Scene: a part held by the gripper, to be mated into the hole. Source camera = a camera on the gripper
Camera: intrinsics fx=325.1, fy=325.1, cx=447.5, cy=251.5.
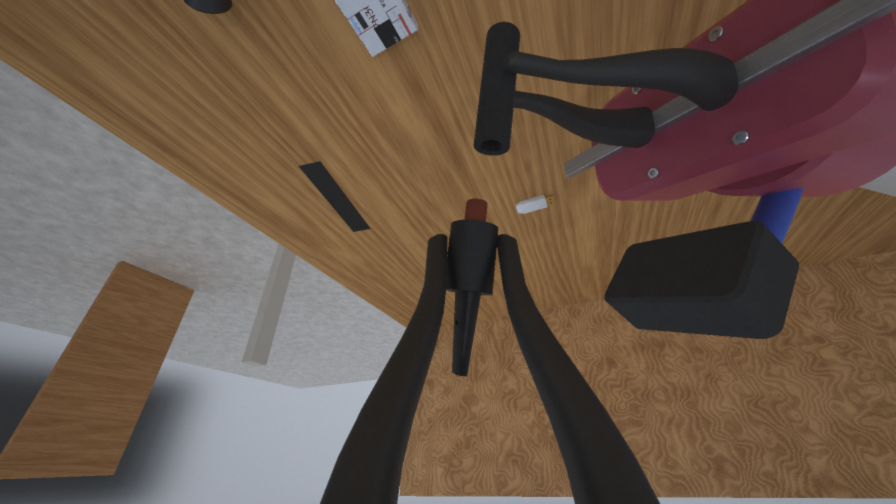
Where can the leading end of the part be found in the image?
(477, 202)
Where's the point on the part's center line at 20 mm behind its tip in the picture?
(470, 270)
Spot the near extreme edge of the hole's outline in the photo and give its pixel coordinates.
(492, 140)
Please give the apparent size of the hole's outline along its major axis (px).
22
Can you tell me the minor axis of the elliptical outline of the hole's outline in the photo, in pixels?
12
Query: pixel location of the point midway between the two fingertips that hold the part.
(471, 238)
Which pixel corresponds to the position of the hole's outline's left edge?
(480, 145)
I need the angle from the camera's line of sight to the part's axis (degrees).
70.3
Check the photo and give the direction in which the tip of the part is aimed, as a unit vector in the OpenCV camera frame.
[0.11, -0.98, 0.18]
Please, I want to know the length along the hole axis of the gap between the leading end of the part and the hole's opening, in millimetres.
19.2
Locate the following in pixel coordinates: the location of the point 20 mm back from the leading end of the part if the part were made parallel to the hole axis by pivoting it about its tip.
(469, 270)
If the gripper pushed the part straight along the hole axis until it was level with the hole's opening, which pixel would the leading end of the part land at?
(483, 142)
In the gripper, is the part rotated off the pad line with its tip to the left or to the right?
Right
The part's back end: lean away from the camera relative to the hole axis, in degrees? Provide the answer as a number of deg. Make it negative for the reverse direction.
1.3
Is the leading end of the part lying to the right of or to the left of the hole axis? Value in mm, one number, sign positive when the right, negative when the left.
-2.5
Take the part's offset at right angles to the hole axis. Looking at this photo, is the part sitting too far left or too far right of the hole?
It's sitting too far left.
